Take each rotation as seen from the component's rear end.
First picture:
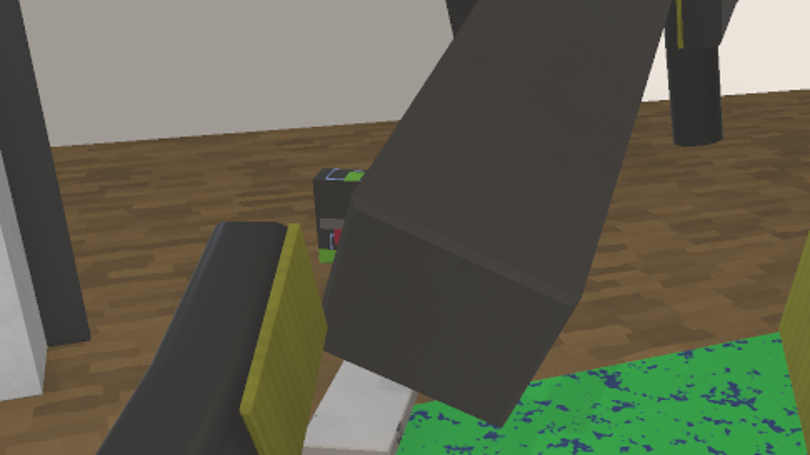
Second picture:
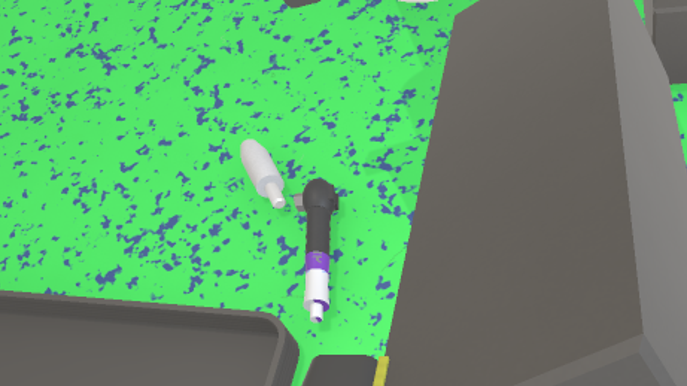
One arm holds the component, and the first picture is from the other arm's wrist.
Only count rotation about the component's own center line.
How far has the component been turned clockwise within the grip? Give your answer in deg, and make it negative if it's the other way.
-29
